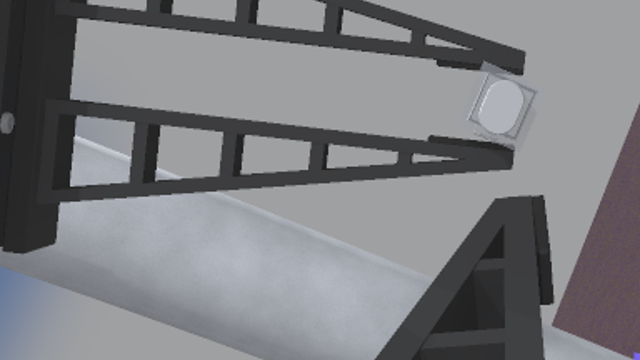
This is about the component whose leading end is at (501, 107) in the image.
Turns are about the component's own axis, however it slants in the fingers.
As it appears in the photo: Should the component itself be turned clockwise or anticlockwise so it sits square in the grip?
anticlockwise
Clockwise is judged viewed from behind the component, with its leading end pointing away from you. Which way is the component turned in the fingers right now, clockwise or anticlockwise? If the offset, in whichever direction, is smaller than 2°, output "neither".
anticlockwise
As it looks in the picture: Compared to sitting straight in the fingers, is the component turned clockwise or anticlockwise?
clockwise
